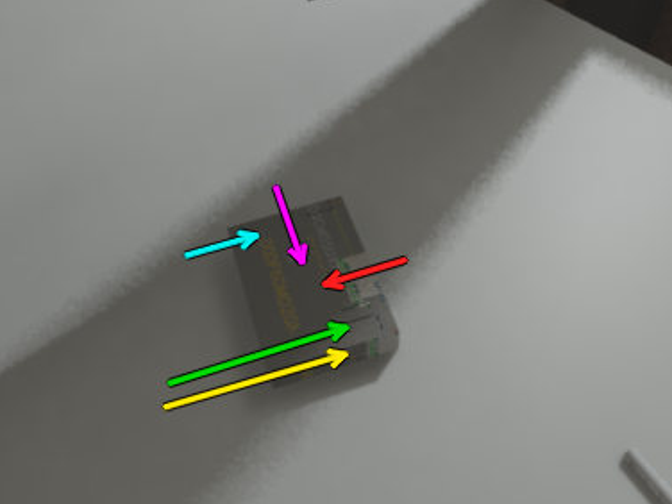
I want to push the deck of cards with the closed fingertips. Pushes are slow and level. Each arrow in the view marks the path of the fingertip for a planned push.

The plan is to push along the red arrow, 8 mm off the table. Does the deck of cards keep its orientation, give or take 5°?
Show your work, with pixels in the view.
The push goes from (404, 260) to (325, 284).
In the view, it goes mostly left.
The center of mass is at (309, 285).
The push's line passes through the center of mass.
Pushing left, through the center of mass, slides it with almost no turn.
Answer: Yes.
